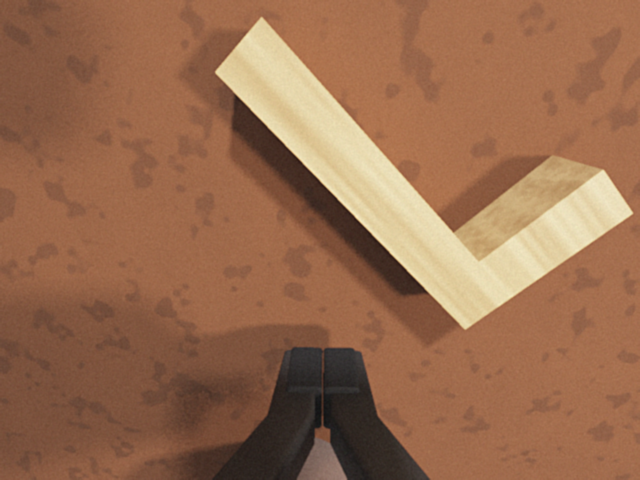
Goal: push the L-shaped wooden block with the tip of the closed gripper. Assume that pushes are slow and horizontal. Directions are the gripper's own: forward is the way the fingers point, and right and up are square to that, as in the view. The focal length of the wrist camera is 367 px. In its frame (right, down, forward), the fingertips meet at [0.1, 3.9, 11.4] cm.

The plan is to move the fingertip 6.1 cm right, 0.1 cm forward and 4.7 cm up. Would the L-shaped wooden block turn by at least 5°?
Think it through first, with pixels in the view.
The push goes from [322, 366] to [558, 226].
In the view, it goes mostly right.
The center of mass is at [418, 197]. Projected to the push's height, it's at [421, 201].
The push's line passes below the center of mass.
Pushing right, below the center of mass, turns it counterclockwise.
Answer: Yes

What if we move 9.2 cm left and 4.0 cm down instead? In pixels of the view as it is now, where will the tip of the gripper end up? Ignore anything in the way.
[66, 451]
